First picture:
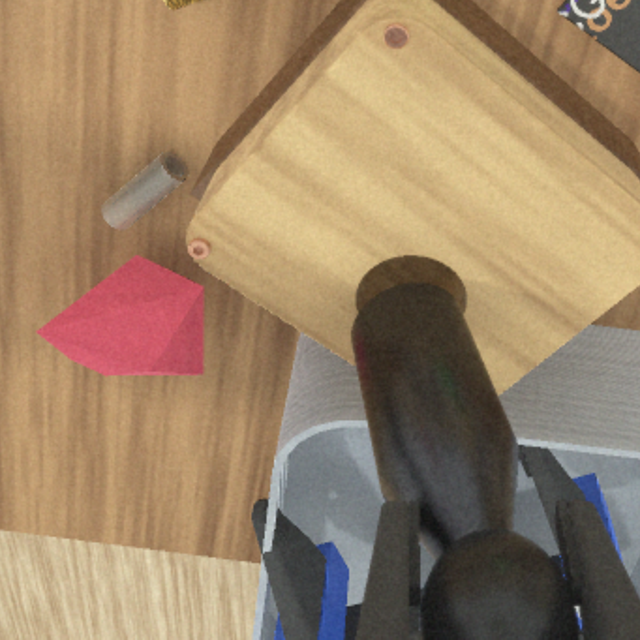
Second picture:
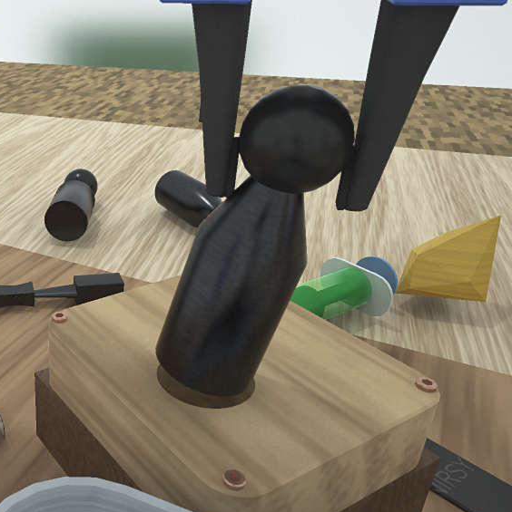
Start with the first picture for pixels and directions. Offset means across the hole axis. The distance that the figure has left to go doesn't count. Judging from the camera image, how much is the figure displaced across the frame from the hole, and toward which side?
1 mm toward the left
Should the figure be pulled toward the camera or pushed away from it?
pulled
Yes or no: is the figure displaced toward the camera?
No
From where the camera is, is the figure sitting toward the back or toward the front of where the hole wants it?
back
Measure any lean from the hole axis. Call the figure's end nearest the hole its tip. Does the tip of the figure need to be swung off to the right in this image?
Yes.
